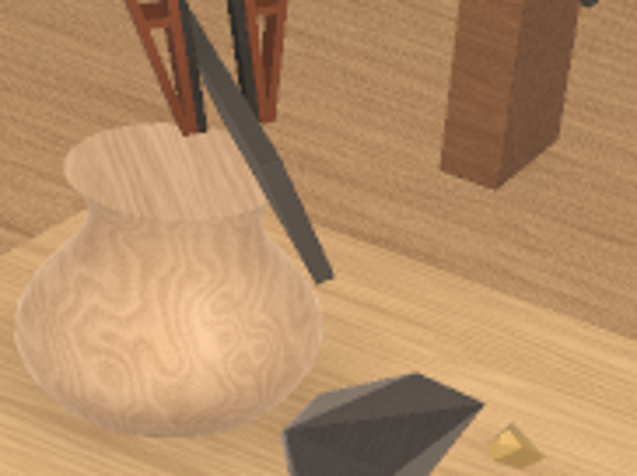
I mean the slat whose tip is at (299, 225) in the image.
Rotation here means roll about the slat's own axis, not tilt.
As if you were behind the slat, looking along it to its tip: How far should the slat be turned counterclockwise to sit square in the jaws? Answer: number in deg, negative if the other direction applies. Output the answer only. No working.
15
